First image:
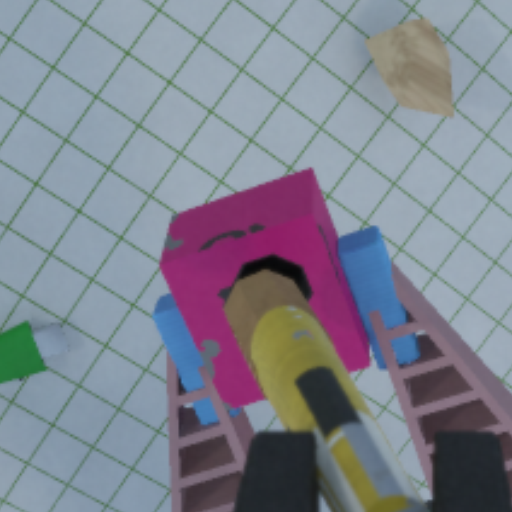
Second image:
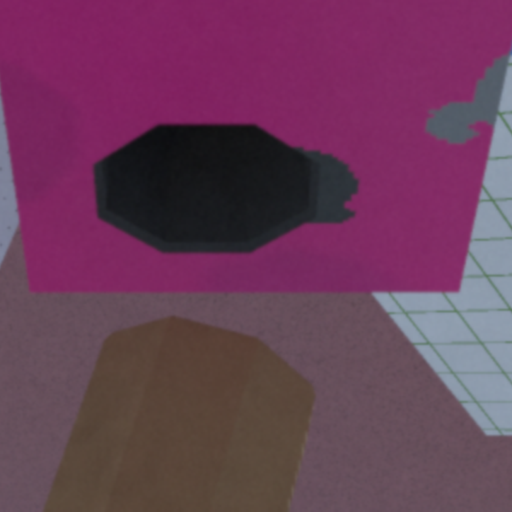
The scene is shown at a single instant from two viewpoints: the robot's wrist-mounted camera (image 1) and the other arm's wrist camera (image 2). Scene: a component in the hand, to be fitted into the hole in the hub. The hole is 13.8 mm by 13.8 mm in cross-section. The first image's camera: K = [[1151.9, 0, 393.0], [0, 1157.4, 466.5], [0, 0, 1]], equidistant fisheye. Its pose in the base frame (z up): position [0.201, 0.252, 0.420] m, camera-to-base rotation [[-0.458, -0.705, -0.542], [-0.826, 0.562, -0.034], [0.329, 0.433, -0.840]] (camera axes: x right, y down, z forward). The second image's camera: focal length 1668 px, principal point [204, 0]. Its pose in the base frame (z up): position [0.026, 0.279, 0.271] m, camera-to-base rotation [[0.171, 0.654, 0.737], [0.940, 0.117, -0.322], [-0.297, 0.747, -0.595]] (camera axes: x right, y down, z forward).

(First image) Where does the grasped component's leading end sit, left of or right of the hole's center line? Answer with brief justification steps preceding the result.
Tip at [262, 305], hole at [271, 291]
Gap along the axis ≈ 12.0 mm
Pushed straight in, it lands at [264, 276]
Its miss has a component of 8.4 px left
Scale that way ≈ 5.22 px/mm
Offset = 8.4 / 5.22 = 1.6 mm
=> left
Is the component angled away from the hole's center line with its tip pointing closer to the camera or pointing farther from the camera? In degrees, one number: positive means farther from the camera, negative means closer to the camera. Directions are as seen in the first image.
5
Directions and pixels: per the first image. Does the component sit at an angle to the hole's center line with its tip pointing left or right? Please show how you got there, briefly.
Tip at [262, 305]
50 mm back along its center line: [338, 439]
If it were straight, that would be at [251, 466]
The difference has a component of 85.6 px right
At about 6.89 px/mm, that's 85.6 / 6.89 = 12.4 mm
Its back end leans asin(12.4 / 50) = 14° that way, so its tip points left
=> left
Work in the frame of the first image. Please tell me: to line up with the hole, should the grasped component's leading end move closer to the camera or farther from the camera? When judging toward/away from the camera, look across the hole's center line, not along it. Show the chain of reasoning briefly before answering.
The first image: tip at [262, 305], hole at [271, 291]
The second image: tip at [209, 379], hole at [206, 191]
Let g be the gap along the axis, d the offset away from the first image's camera, and s the offset to the right in the first image
s ≈ -1.6 mm
In the first image it looks 2.7 mm out along the axis: 0.45 g + 0.89 d + 0.01 s = 2.7
In the second image it looks 11.9 mm out along the axis: 0.82 g - 0.52 d - 0.23 s = 11.9
Solving: g = 12.1 mm, d = -3.1 mm
=> farther
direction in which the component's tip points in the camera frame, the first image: [-0.32, -0.50, 0.80]
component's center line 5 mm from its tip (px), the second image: [188, 449]
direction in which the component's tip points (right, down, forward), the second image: [0.26, -0.71, 0.66]
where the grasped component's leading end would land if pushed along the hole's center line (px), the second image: [209, 221]
